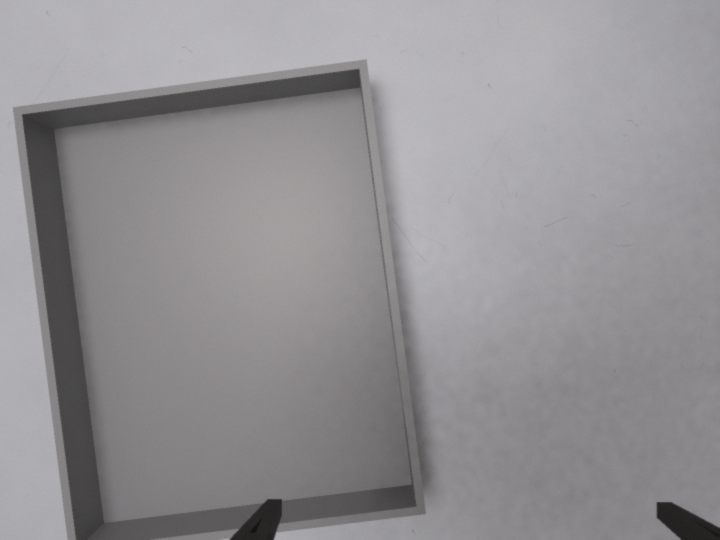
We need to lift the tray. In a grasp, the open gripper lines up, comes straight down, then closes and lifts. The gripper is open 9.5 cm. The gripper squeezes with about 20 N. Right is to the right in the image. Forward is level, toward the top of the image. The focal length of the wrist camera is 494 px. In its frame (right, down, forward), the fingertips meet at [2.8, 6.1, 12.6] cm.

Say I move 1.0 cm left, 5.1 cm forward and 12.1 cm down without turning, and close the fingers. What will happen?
It's held firmly, and lifts cleanly.

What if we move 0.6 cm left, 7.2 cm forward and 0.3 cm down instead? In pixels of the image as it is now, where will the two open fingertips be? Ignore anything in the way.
[259, 228] and [625, 228]

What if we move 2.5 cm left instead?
[183, 506] and [555, 509]

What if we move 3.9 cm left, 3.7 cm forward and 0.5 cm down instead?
[138, 358] and [494, 360]

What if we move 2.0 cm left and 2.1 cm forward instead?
[203, 424] and [574, 426]

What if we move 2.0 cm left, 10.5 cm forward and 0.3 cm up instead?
[198, 92] and [580, 90]
